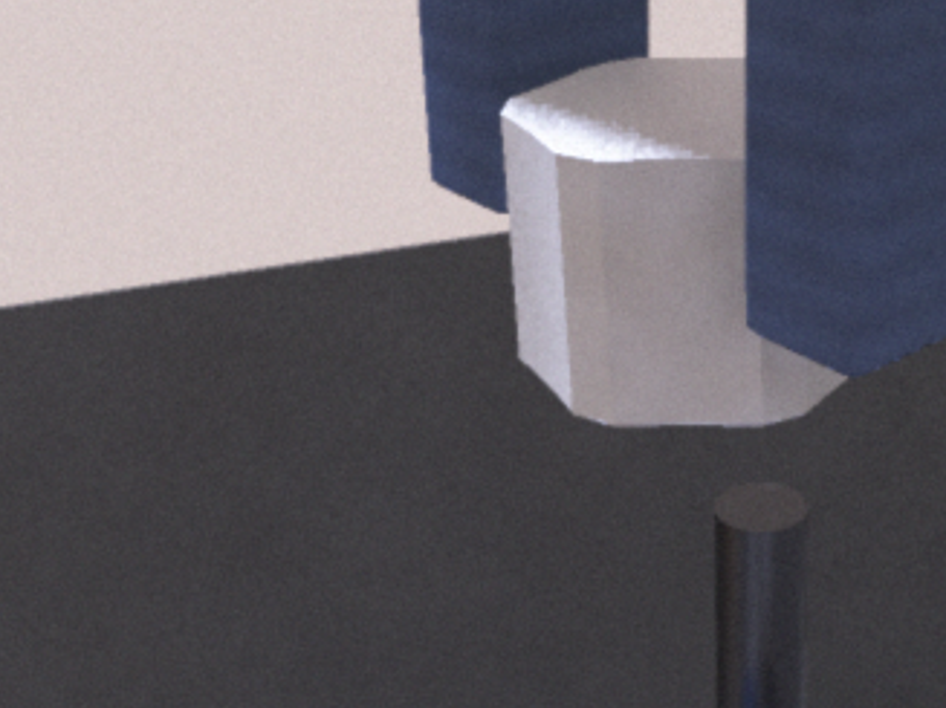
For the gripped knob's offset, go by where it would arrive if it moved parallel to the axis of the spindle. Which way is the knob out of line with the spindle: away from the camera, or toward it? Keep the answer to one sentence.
It is out of line toward the camera.
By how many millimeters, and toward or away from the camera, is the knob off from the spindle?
3.2 mm toward the camera.
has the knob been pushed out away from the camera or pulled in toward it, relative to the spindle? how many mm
pulled in toward the camera, 3.2 mm
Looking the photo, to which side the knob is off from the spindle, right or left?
Left
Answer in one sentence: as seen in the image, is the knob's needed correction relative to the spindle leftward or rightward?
Its needed correction is rightward.
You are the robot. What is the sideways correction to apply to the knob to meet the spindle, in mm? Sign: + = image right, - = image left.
+3.7 mm
